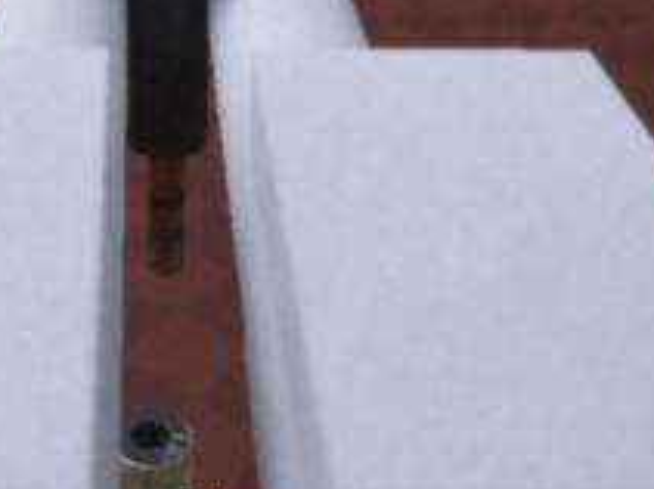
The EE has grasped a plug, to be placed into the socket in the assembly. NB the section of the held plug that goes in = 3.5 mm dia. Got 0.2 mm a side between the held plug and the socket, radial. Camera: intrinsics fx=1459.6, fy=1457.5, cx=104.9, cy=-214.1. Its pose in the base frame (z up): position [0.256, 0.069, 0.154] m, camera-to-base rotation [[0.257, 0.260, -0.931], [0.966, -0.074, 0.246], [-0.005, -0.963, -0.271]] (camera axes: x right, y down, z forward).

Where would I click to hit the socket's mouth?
[150, 435]
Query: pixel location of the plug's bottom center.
[165, 269]
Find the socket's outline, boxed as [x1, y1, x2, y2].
[130, 421, 170, 449]
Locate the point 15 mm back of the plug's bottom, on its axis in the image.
[166, 129]
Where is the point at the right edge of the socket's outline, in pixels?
[170, 436]
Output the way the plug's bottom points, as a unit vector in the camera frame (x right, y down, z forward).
[0.01, 0.96, 0.27]
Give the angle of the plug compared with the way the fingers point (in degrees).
88
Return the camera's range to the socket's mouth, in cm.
15.5 cm
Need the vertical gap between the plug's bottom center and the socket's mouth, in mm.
16.1
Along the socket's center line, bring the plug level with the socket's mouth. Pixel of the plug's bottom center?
[165, 410]
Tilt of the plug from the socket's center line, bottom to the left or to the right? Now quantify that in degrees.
0°
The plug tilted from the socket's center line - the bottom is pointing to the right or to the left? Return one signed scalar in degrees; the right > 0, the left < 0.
0
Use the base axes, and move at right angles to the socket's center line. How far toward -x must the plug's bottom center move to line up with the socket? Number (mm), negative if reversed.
-3.0
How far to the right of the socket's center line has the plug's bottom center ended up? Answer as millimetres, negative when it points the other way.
1.4
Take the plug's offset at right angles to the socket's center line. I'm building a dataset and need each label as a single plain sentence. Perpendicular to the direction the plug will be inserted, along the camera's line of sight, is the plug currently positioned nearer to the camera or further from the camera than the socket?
It is positioned further from the camera.
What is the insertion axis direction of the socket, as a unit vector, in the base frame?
[0.00, 0.00, -1.00]
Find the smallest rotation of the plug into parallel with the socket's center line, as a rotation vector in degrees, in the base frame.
[0, 0, 0]
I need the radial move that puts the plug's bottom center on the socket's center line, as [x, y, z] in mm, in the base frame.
[3.0, -2.4, 0.0]
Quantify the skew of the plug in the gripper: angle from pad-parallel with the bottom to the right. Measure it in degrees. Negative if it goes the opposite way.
0
